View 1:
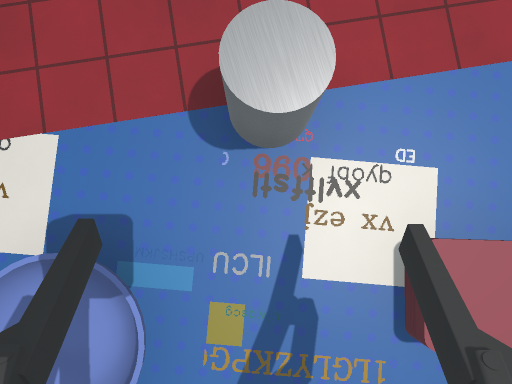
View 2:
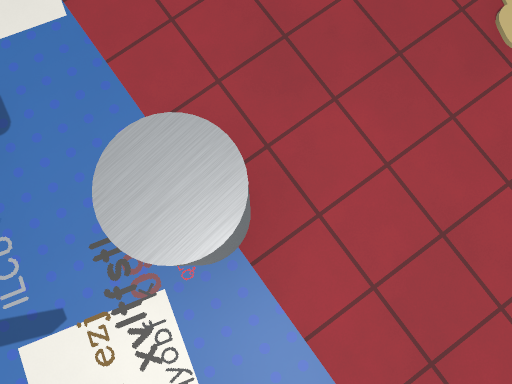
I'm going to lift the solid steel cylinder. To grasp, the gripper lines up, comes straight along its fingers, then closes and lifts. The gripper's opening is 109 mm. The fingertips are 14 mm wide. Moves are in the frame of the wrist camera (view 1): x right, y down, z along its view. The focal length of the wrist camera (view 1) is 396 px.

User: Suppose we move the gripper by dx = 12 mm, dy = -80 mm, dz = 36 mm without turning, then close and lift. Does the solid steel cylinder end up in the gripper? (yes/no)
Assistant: yes

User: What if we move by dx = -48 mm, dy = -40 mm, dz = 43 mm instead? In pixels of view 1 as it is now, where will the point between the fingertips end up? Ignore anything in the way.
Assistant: (150, 139)

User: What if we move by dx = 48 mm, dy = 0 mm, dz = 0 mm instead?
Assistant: (386, 234)

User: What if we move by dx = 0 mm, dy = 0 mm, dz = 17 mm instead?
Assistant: (251, 230)

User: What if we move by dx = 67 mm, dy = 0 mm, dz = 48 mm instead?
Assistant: (393, 224)

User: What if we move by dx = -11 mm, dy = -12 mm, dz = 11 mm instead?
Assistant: (222, 200)

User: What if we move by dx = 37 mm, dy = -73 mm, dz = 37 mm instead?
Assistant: (333, 63)

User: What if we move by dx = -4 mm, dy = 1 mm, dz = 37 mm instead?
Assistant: (242, 228)
